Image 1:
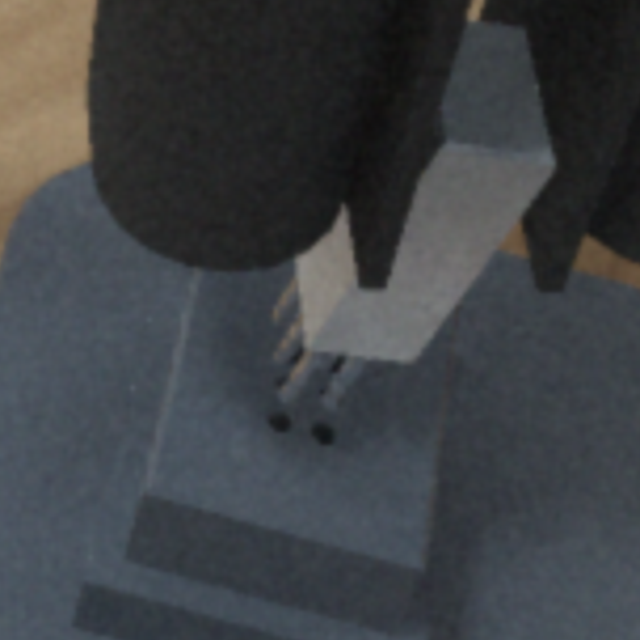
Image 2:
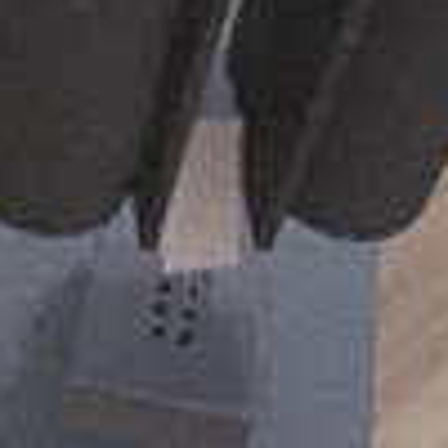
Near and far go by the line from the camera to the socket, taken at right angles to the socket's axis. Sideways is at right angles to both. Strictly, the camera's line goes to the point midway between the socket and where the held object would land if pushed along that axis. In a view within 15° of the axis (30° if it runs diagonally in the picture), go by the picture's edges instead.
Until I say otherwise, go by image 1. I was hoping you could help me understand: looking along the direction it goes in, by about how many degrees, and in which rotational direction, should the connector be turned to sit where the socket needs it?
15° clockwise
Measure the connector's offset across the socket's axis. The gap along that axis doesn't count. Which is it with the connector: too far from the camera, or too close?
Too close to the camera, 1.0 mm.
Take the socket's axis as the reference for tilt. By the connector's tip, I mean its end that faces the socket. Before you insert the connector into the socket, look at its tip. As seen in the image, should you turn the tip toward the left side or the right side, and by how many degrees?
The right side, 8 degrees
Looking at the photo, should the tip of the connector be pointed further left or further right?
It should be pointed further right.
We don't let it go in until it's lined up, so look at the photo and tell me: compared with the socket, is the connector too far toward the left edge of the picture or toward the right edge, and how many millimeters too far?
Toward the left edge, 1.0 mm
